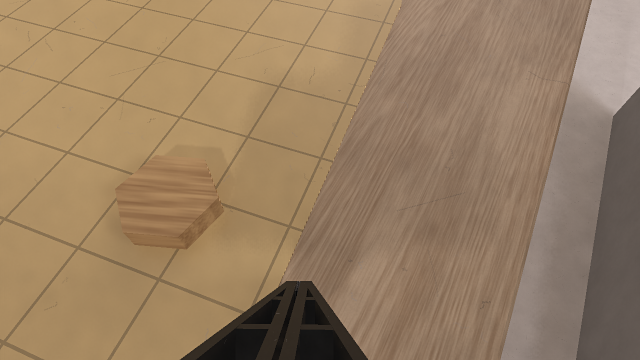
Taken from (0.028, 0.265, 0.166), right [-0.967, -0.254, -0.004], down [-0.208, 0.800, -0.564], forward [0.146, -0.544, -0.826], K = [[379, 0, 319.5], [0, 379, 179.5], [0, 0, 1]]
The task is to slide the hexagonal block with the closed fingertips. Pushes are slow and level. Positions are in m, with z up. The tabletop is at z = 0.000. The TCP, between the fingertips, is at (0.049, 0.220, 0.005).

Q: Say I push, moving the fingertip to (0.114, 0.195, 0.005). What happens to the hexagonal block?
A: It slides along with almost no turn.

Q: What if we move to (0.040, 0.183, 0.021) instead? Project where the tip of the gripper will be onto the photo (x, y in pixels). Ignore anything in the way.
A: (343, 211)
